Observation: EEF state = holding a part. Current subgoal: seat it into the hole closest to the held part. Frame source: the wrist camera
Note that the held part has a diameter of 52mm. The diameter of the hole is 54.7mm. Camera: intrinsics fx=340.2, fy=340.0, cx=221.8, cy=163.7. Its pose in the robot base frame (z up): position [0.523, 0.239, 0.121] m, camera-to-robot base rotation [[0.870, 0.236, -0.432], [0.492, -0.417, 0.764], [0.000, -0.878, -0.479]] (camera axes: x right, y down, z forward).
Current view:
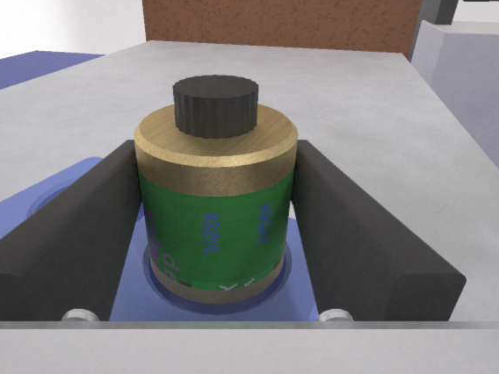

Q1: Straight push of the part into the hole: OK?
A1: Yes. It's lined up and straight, so slide it straight in.
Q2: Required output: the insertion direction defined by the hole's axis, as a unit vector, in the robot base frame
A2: [0.00, 0.00, -1.00]
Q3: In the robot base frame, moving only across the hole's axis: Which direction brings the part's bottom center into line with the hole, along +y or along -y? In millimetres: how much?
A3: +y, 1 mm
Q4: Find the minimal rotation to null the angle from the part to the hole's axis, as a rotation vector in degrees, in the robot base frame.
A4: [0, 0, 0]
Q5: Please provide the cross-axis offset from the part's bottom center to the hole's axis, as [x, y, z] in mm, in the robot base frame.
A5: [-0.2, 0.6, 0.0]
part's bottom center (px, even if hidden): (217, 252)
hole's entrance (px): (217, 252)
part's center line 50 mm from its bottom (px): (216, 137)
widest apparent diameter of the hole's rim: 139 px
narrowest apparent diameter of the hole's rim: 99 px
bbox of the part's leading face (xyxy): [156, 216, 278, 302]
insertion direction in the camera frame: [0.00, 0.88, 0.48]
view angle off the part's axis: 47°
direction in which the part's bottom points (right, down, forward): [0.00, 0.88, 0.48]
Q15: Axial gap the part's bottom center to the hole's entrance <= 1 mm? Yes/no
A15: yes
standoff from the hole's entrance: 0 mm
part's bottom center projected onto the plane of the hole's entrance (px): (217, 253)
